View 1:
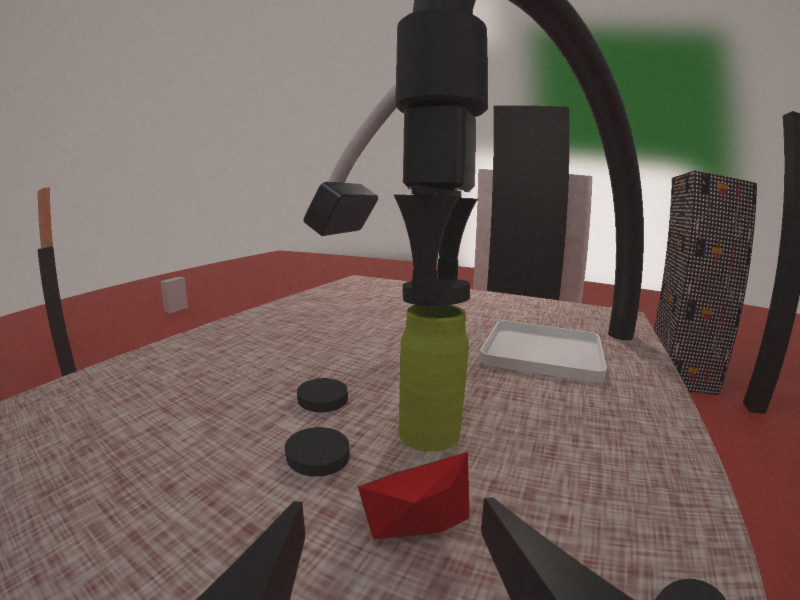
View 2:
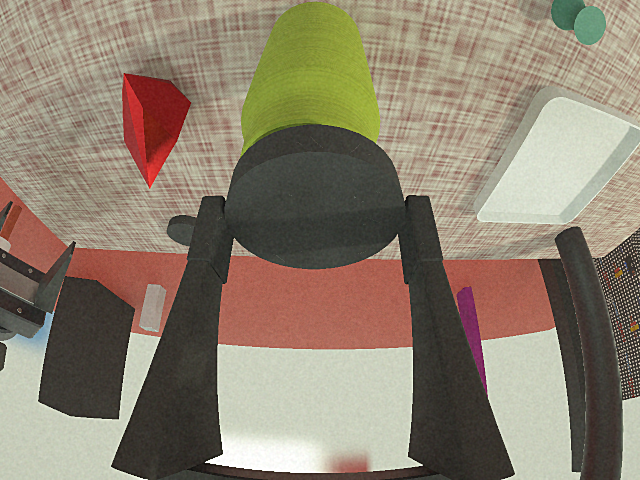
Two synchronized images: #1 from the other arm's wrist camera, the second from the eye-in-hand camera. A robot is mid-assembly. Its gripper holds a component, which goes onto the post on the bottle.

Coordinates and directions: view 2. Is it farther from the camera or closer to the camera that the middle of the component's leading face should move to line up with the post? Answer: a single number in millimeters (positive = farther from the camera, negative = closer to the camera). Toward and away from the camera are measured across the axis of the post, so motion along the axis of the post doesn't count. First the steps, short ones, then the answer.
View 2: leading end at (314, 194), post at (307, 176)
View 1: leading end at (436, 298), post at (436, 310)
Let g be the gap along the axis, d the offset away from view 2's camera, and s the offset to the right in view 2
s ≈ 2.5 mm
In view 2 it looks 5.8 mm out along the axis: 0.74 g + 0.68 d - 0.01 s = 5.8
In view 1 it looks 9.6 mm out along the axis: 0.96 g - 0.1 d + 0.27 s = 9.6
Solving: g = 9.2 mm, d = -1.4 mm
So: +1.4
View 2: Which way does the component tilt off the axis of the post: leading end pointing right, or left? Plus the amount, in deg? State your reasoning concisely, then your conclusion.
Leading end at (314, 194)
10 mm back along its center line: (315, 218)
If it were straight, that would be at (314, 220)
The difference has a component of 0.7 px right
At about 3.32 px/mm, that's 0.7 / 3.32 = 0.2 mm
Its rear end leans asin(0.2 / 10) = 1° that way, so its leading end points left
So: 1 degree left
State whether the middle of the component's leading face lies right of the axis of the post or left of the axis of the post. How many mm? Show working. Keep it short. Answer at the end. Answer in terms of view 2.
Leading end at (314, 194), post at (307, 176)
Gap along the axis ≈ 9.1 mm
Pushed straight on, it lands at (315, 174)
Its miss has a component of 7.4 px right
Scale that way ≈ 2.93 px/mm
Offset = 7.4 / 2.93 = 2.5 mm
So: 2.5 mm right
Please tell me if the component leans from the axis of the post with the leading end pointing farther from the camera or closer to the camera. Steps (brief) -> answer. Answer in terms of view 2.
If it were straight, the component would be seen about 51° from end-on
It's seen about 46° from end-on
Its rear end leans 51 - 46 = 5° closer to the camera, so its leading end points farther from the camera
So: Farther
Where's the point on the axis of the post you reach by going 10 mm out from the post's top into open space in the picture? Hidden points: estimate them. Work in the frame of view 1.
(437, 298)
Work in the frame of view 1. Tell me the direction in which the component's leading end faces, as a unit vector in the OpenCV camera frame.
[0.05, 0.98, 0.21]
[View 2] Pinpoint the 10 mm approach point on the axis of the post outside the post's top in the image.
(306, 199)
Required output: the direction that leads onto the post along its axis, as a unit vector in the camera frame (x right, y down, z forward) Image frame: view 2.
[0.00, -0.85, 0.53]
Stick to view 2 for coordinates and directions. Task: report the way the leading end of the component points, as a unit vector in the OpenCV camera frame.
[-0.03, -0.80, 0.59]
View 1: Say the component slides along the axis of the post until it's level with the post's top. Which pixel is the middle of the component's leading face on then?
(436, 309)
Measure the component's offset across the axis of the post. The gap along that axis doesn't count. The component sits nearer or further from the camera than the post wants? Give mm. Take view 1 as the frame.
Further, 2.8 mm.
